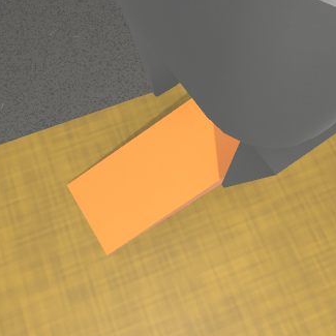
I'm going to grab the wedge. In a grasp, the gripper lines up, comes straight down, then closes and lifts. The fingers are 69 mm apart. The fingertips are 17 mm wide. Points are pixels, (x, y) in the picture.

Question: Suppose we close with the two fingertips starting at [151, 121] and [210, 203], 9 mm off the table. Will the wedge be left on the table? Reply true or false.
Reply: false
